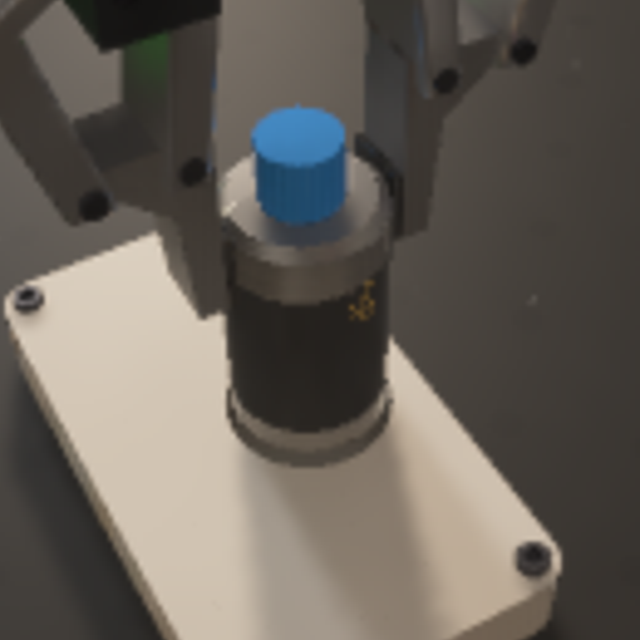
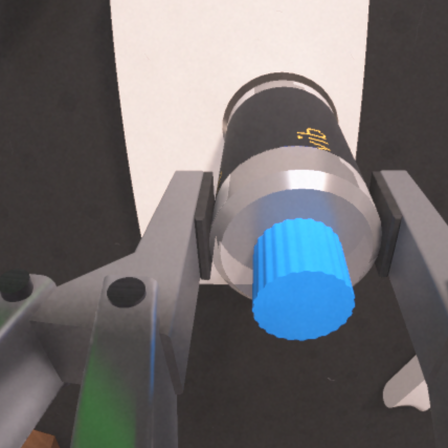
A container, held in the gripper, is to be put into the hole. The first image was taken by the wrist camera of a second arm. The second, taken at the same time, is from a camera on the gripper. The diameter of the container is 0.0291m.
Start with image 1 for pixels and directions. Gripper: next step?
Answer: It's lined up and straight, so push it straight in.
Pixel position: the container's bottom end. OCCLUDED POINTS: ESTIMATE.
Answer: (309, 397)
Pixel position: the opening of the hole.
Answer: (308, 400)
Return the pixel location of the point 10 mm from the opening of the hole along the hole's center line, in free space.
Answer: (307, 366)
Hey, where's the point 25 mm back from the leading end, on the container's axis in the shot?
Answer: (305, 306)
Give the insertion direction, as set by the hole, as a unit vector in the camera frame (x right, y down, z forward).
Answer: [0.02, 0.69, 0.72]
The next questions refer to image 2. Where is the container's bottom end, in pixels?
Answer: (281, 130)
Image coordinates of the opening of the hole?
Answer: (280, 128)
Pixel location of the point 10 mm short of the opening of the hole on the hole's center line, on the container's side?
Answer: (282, 144)
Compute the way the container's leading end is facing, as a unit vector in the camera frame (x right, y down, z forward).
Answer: [0.00, -0.47, 0.88]
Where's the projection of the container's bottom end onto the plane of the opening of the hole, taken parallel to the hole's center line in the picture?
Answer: (281, 128)
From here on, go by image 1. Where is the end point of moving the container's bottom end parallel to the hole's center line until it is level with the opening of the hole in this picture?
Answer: (309, 400)
